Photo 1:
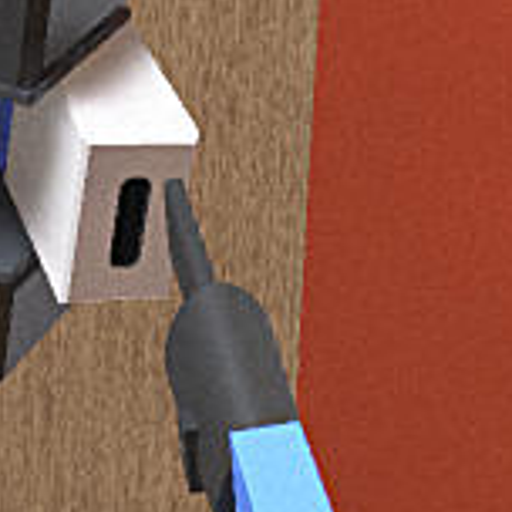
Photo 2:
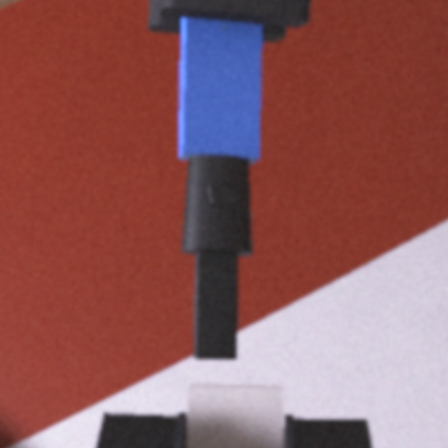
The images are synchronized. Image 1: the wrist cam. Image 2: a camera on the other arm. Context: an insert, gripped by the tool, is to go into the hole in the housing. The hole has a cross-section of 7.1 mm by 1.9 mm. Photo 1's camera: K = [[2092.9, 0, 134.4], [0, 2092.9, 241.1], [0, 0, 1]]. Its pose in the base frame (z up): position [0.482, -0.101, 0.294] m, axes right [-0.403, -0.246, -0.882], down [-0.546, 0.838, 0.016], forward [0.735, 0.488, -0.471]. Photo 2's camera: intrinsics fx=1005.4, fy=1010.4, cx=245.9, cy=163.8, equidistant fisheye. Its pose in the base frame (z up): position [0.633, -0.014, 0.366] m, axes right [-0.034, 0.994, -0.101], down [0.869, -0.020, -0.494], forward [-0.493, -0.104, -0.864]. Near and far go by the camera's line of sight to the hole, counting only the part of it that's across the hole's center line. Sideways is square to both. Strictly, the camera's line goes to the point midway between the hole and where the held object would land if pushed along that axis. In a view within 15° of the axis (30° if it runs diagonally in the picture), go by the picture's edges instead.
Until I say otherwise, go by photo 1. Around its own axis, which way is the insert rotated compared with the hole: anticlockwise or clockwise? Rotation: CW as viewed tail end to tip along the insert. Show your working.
Across its tip, its midline runs from (165, 220) to (186, 216)
Matched to the hole, that would run from (165, 218) to (186, 218)
So it's rolled about 13° anticlockwise
Final answer: anticlockwise

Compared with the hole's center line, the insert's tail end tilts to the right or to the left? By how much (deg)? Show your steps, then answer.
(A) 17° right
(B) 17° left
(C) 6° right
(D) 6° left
Tip at (176, 218)
20 mm back along its center line: (233, 396)
If it were straight, that would be at (276, 397)
The difference has a component of 37.3 px to the left
At about 16.83 px/mm, that's 37.3 / 16.83 = 2.2 mm
Its tail end leans asin(2.2 / 20) = 6° that way, so its tip points to the right
Final answer: D

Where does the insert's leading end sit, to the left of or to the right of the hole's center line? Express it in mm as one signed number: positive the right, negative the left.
2.9

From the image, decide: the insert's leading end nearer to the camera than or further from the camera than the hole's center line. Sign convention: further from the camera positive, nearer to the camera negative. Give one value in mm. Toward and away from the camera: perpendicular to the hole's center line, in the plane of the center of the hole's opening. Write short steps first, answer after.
Photo 1: tip at (176, 218), hole at (130, 223)
Photo 2: tip at (215, 359), hole at (236, 389)
Let g be the gap along the axis, d the offset away from photo 1's camera, and s the offset to the right in photo 1
s ≈ 2.9 mm
In photo 1 it looks 1.2 mm out along the axis: 0.61 g + 0.8 d - 0.01 s = 1.2
In photo 2 it looks 4.3 mm out along the axis: 0.99 g - 0.08 d - 0.14 s = 4.3
Solving: g = 4.6 mm, d = -2.0 mm
Final answer: -2.0

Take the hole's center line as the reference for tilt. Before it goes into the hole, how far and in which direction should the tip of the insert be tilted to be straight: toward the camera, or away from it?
5° toward the camera

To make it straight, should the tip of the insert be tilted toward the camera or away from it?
The tip should be tilted 5° toward the camera.
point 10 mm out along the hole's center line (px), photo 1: (172, 304)
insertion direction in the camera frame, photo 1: [-0.28, -0.54, 0.79]
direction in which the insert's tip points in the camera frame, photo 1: [-0.15, -0.54, 0.83]
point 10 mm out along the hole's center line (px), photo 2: (237, 322)
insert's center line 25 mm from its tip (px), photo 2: (218, 195)
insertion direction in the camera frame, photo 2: [-0.02, 0.93, -0.37]
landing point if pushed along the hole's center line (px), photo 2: (214, 390)
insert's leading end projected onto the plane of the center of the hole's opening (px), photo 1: (156, 183)

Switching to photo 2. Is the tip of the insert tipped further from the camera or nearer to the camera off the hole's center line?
further

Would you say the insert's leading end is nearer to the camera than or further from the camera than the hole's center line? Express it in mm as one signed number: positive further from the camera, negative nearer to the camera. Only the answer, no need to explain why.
1.5

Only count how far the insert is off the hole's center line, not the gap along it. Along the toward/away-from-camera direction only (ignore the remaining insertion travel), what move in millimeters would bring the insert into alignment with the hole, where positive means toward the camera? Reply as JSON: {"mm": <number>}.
{"mm": 1.5}
